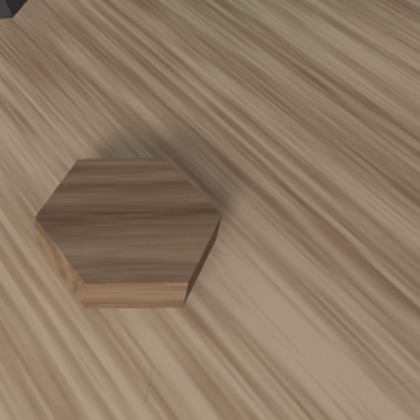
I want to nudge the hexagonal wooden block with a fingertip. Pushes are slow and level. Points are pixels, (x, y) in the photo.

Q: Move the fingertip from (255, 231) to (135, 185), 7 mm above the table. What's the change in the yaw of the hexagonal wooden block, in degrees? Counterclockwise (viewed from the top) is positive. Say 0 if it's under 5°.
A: 42
